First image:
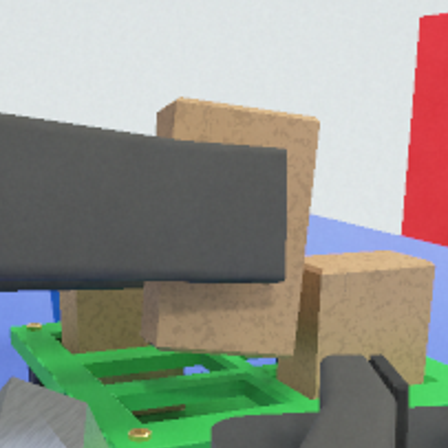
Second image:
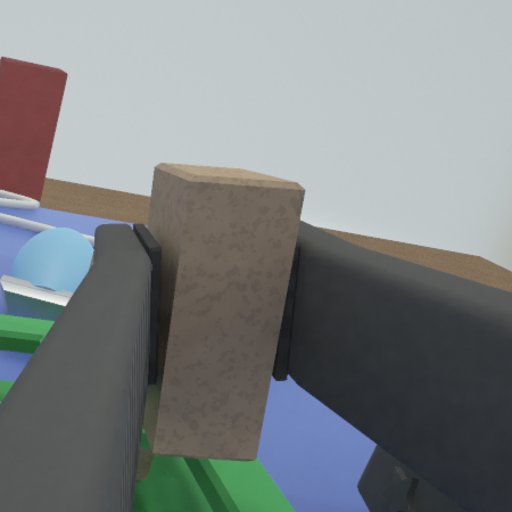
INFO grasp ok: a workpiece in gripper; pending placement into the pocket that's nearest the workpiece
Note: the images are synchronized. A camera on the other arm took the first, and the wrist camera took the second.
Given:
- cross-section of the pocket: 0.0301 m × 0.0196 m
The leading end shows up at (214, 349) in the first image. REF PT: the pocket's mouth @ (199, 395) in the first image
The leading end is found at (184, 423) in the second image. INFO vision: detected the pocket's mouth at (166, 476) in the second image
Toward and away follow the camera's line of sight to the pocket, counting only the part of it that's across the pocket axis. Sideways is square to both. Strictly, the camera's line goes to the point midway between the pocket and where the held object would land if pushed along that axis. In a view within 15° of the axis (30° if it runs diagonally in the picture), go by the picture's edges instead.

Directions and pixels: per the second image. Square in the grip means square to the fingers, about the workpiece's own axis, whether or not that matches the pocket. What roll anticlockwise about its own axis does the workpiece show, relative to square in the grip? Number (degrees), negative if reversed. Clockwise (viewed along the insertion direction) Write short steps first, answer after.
Across its leading end, its midline runs from (143, 420) to (225, 426)
Square in the fingers, that would run from (143, 420) to (225, 426)
So it's rolled about 0°
Answer: 0
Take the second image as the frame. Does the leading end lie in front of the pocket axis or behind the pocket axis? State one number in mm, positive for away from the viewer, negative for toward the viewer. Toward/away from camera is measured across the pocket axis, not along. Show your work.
The second image: leading end at (184, 423), pocket at (166, 476)
The first image: leading end at (214, 349), pocket at (199, 395)
Let g be the gap along the axis, d the offset away from the second image's camera, and s the offset to the right in the second image
s ≈ -0.2 mm
In the second image it looks 9.9 mm out along the axis: 0.83 g + 0.55 d = 9.9
In the first image it looks 3.0 mm across the axis (right is positive): 0.99 d - 0.13 s = 3.0
Solving: g = 9.9 mm, d = 3.0 mm
Answer: 3.0
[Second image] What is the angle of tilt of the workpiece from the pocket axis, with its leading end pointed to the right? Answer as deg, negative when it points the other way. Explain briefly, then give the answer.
Leading end at (184, 423)
30 mm back along its center line: (208, 262)
If it were straight, that would be at (237, 272)
The difference has a component of 31.0 px to the left
At about 6.17 px/mm, that's 31.0 / 6.17 = 5.0 mm
Its back end leans asin(5.0 / 30) = 10° that way, so its leading end points to the right
Answer: 10
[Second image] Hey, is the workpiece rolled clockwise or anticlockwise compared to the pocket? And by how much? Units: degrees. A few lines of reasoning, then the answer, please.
Across its leading end, its midline runs from (143, 420) to (225, 426)
Matched to the pocket, that would run from (144, 423) to (222, 423)
So it's rolled about 9° clockwise
Answer: Clockwise, 9°
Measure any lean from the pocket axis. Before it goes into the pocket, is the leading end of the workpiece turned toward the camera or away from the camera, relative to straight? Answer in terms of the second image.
toward
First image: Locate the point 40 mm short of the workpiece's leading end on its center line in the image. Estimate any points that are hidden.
(234, 141)
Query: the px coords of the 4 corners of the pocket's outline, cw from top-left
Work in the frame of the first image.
(115, 391), (245, 374), (286, 401), (146, 421)
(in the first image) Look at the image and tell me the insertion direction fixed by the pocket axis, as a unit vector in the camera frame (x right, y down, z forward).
[-0.01, 0.93, 0.38]
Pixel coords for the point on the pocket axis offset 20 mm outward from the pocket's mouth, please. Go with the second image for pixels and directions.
(199, 383)
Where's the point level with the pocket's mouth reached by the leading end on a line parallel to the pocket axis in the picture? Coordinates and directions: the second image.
(168, 467)
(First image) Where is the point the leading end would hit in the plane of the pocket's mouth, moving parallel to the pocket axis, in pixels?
(214, 396)
